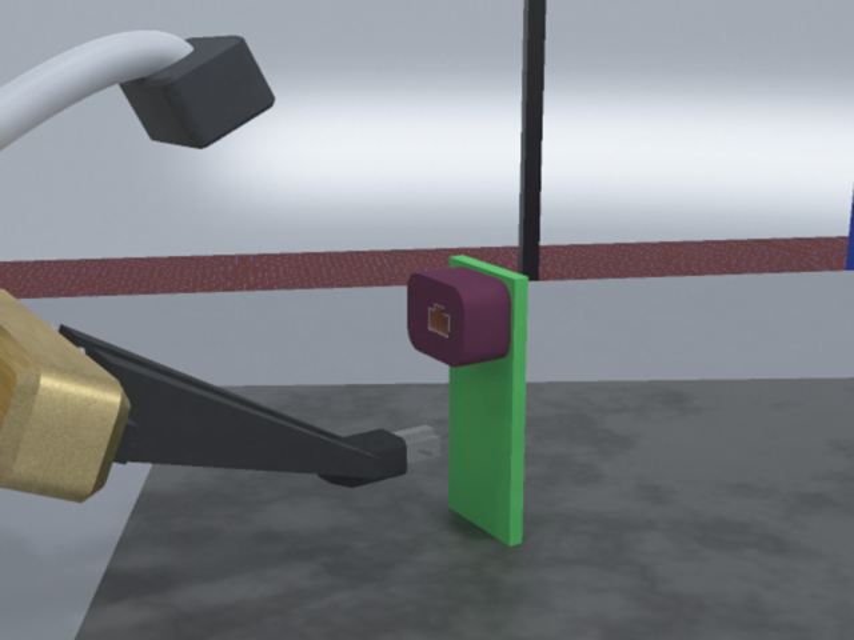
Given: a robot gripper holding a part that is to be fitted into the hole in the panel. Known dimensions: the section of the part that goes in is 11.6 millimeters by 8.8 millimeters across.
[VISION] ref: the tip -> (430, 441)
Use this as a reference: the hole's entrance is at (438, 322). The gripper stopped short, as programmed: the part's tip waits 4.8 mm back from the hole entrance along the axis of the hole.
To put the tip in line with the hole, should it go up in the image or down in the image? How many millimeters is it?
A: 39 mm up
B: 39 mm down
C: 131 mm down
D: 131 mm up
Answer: A
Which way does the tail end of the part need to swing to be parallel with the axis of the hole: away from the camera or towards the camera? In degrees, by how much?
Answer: 2 deg away
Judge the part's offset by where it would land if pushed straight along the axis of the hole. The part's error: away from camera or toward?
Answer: Away from the camera.
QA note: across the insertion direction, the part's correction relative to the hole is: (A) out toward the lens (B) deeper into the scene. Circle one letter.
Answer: A
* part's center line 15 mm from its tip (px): (393, 451)
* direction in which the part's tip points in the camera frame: [0.82, -0.15, 0.55]
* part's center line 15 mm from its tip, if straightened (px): (392, 450)
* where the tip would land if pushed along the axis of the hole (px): (442, 439)
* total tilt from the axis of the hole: 2 deg
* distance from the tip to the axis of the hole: 41 mm
